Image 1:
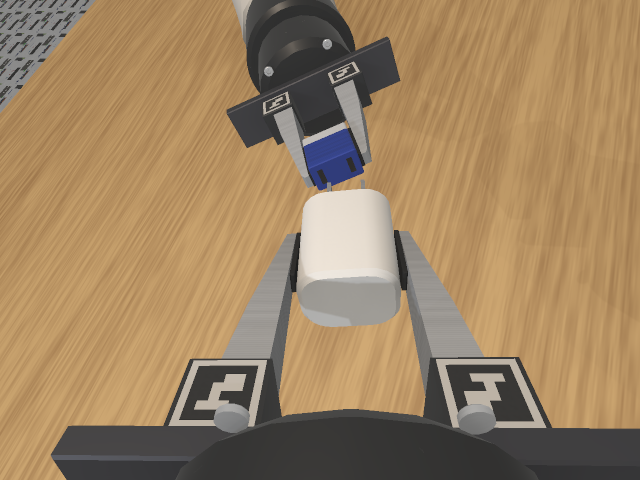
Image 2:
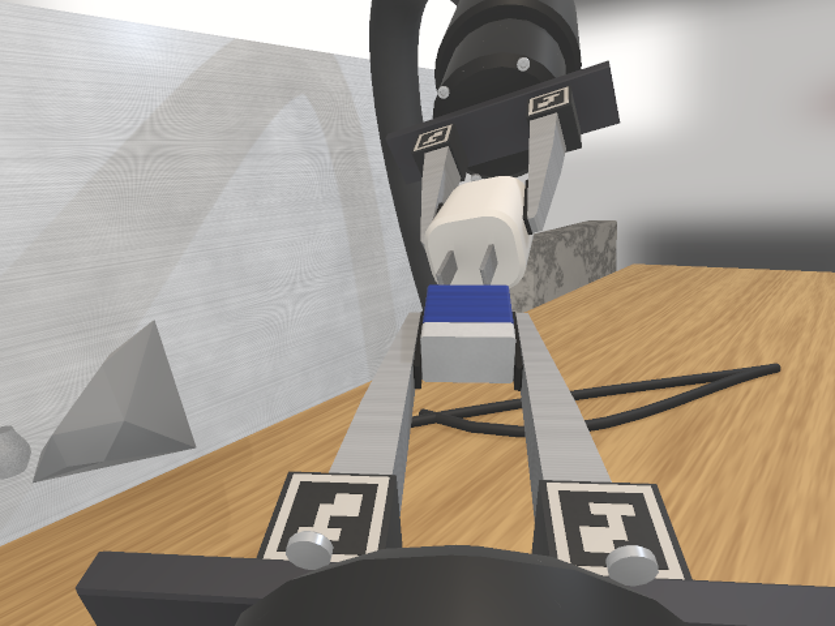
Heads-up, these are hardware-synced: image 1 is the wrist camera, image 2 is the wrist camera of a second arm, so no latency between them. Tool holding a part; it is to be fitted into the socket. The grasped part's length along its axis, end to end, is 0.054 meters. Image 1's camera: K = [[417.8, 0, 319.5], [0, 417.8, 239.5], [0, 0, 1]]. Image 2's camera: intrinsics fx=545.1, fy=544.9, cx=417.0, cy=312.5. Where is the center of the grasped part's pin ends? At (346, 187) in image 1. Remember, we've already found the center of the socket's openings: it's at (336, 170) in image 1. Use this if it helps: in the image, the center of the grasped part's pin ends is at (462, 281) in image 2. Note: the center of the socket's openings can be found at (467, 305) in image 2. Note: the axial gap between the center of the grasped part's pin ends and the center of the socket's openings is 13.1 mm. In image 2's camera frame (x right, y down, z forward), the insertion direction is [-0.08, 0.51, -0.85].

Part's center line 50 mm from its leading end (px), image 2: (489, 218)
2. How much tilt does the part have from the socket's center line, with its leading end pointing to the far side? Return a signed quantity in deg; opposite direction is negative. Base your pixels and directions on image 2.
0
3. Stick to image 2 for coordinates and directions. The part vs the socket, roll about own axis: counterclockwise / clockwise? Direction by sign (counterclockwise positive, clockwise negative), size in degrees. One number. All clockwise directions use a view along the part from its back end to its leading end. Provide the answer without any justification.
-14
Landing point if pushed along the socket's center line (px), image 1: (340, 169)
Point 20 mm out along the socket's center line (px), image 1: (345, 199)
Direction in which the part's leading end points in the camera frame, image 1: [0.03, -0.71, 0.70]
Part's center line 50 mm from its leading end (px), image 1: (349, 291)
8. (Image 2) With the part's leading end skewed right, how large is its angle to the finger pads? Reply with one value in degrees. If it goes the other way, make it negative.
0
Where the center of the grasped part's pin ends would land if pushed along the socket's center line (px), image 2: (461, 305)
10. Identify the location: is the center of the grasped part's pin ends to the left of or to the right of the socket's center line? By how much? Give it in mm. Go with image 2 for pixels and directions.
Left, 2 mm
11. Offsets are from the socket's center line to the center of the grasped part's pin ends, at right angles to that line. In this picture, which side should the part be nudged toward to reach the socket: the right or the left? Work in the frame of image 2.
It should be nudged toward the right.
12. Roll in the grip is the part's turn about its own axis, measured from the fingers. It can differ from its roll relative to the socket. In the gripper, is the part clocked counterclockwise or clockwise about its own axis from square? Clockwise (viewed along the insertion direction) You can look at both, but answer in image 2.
Counterclockwise
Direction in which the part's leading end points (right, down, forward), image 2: [-0.26, 0.49, -0.83]
